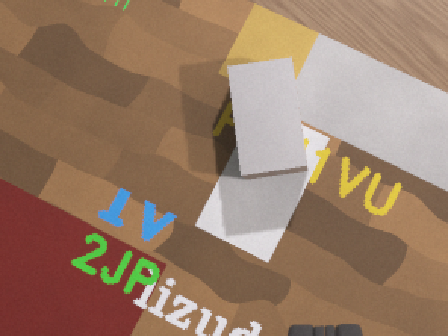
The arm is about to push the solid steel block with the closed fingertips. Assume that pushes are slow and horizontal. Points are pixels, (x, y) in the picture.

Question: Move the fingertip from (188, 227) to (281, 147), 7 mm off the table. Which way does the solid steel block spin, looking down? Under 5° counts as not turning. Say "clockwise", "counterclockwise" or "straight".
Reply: counterclockwise
